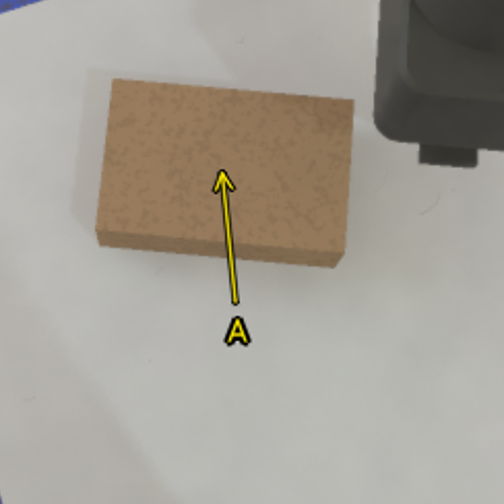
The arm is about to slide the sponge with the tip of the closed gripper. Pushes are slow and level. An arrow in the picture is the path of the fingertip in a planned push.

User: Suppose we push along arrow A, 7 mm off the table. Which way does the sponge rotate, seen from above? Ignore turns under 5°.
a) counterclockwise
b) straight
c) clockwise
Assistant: b
